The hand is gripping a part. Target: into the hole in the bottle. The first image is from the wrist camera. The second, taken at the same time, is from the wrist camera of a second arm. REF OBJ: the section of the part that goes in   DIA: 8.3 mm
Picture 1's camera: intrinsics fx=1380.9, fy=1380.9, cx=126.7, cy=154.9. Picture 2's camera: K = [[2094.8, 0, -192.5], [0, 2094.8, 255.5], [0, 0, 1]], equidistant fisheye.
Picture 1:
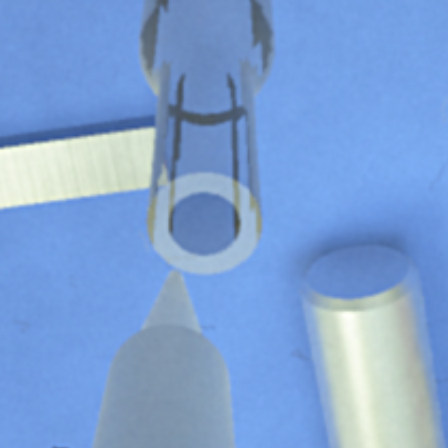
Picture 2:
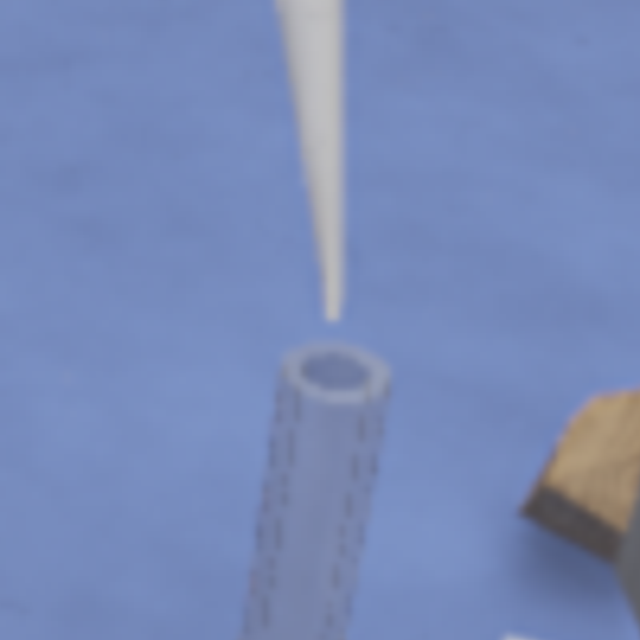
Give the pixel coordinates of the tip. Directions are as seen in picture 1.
[175, 276]

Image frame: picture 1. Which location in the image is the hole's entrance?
[204, 224]

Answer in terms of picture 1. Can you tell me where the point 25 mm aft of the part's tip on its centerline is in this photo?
[171, 331]

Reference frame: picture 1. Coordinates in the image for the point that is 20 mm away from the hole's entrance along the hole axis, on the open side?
[203, 311]

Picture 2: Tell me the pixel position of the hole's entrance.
[336, 372]

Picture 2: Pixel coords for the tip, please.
[333, 319]

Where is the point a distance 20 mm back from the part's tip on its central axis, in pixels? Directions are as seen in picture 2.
[322, 159]

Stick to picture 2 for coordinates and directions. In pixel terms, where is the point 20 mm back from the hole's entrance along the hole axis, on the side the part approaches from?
[356, 233]

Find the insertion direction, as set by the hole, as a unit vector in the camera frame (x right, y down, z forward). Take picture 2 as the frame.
[0.00, 0.87, 0.50]

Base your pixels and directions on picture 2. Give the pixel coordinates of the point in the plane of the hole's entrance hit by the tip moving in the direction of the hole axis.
[324, 385]

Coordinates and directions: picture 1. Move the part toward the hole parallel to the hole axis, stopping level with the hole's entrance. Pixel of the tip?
[177, 236]

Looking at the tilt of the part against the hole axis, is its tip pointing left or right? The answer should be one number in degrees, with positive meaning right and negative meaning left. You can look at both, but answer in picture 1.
0

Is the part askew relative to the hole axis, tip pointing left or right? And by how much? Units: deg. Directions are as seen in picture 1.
0 degrees

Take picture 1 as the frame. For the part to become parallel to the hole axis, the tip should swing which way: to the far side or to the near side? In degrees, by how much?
18 degrees to the near side

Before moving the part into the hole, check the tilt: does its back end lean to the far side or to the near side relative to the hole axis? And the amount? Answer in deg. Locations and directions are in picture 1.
18 degrees to the near side

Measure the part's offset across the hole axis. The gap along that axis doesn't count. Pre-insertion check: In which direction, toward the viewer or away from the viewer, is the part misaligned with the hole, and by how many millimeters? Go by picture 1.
Away from the viewer, 1.8 mm

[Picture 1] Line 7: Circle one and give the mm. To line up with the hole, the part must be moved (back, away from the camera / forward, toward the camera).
Forward, toward the camera, 1.8 mm

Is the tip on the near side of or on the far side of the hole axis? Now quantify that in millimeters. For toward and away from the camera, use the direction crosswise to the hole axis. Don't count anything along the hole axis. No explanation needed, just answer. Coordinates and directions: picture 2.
3.5 mm to the near side
